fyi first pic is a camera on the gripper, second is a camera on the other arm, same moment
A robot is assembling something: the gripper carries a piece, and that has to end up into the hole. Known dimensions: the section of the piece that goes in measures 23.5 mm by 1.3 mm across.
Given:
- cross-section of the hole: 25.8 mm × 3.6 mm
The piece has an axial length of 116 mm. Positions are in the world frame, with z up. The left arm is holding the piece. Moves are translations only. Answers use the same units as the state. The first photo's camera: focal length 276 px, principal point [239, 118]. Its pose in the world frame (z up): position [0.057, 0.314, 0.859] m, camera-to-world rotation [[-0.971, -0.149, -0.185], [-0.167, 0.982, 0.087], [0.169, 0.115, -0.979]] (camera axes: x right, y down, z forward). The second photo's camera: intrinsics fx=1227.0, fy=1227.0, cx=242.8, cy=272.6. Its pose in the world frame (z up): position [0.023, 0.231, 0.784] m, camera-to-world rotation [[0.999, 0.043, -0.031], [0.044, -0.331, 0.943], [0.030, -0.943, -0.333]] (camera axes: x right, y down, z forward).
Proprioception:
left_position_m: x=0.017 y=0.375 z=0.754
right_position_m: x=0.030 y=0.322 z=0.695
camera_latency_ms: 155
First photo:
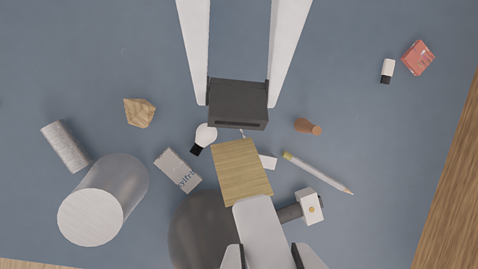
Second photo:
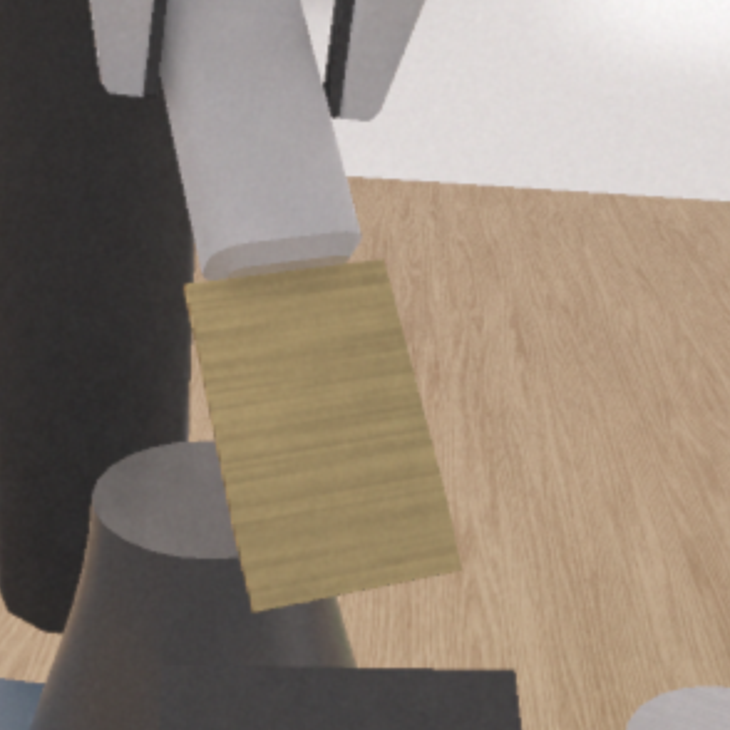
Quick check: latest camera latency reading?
155 ms
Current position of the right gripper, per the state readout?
x=0.030 y=0.322 z=0.695
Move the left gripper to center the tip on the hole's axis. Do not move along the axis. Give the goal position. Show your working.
Now at x=0.017 y=0.375 z=0.754
Move by x=-0.003 y=-0.002 z=0.002
x: 0.017 - 0.003 = 0.014
y: 0.375 - 0.002 = 0.373
z: 0.754 + 0.002 = 0.756
Answer: x=0.014 y=0.373 z=0.756
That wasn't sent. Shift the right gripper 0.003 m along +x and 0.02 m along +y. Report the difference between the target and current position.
x=0.003 y=0.020 z=0.000
